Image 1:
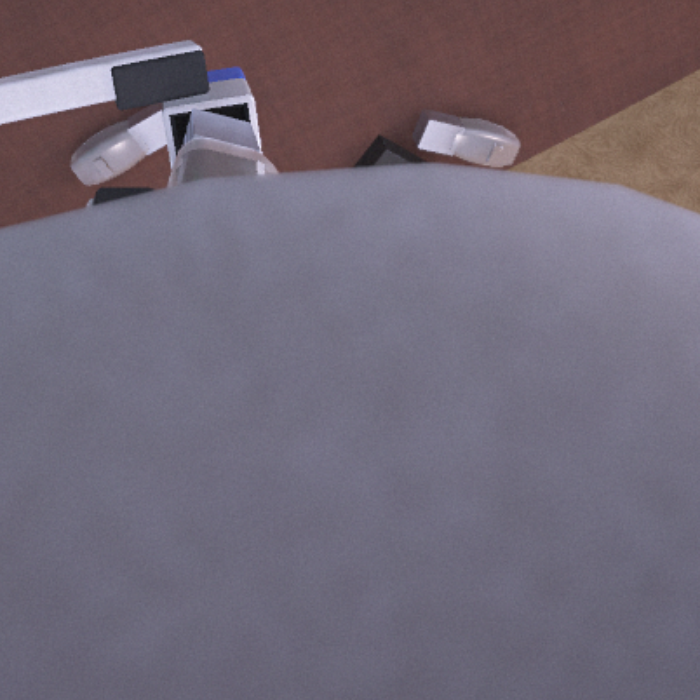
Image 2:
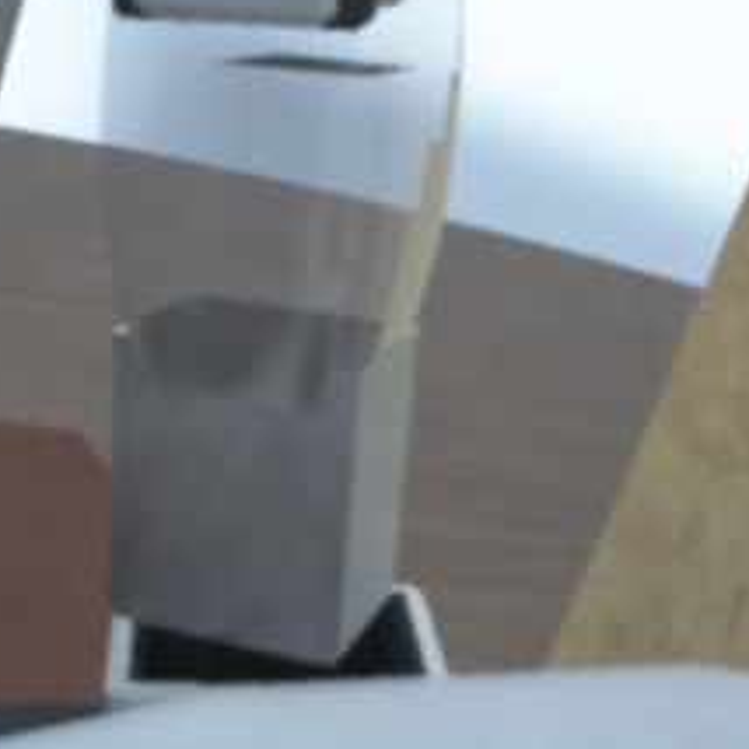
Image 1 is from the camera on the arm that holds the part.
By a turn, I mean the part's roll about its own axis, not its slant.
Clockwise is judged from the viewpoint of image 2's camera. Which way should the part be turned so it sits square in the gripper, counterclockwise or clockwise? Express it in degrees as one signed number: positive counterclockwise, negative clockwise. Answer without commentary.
+14
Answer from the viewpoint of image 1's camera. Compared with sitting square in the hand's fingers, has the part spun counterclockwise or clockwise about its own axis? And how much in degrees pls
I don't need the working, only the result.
clockwise, 14°
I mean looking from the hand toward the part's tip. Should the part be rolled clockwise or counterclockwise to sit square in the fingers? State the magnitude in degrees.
counterclockwise, 14°
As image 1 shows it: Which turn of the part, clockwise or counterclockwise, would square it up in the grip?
counterclockwise
